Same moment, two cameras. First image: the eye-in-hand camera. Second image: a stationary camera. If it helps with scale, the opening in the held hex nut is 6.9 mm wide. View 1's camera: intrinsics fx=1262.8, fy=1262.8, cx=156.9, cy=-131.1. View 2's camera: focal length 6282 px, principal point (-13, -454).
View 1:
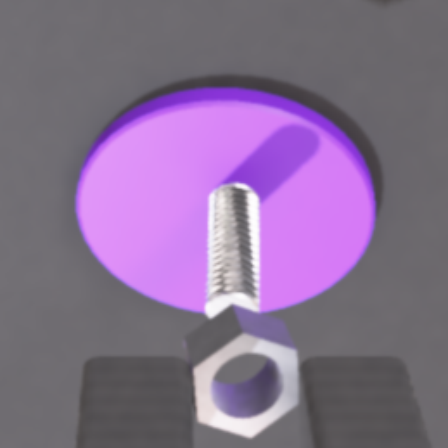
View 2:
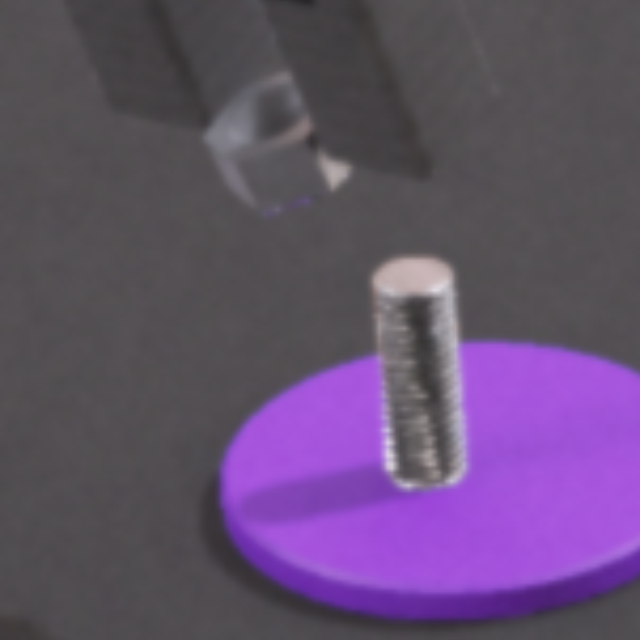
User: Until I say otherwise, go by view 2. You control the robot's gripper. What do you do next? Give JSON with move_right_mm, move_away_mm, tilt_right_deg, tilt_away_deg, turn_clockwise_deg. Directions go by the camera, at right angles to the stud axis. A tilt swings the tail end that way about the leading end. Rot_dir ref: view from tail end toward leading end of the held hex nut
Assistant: {"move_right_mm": 7.3, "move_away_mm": 8.7, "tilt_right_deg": 21, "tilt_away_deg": 5, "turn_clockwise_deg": 0}
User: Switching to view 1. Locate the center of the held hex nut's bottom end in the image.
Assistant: (234, 352)
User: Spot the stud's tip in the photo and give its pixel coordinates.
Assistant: (232, 312)
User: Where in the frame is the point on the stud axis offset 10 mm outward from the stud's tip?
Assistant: (231, 392)
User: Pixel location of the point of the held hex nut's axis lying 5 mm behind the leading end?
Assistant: (247, 385)
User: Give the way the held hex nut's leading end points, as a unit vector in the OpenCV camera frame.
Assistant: [-0.16, -0.24, 0.96]
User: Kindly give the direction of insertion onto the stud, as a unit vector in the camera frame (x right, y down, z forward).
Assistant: [0.07, -0.52, 0.85]
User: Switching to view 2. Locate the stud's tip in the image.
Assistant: (412, 275)
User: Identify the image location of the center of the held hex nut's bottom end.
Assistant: (303, 167)
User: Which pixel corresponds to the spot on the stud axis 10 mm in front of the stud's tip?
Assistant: (404, 153)
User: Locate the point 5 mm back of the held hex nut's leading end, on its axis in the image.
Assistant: (273, 113)
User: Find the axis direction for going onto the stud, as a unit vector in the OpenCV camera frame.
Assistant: [0.09, 0.93, 0.36]
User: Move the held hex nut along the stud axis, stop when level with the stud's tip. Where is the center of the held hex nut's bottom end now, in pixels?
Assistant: (316, 339)
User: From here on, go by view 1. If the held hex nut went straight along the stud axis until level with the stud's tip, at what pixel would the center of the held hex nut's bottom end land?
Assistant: (236, 239)
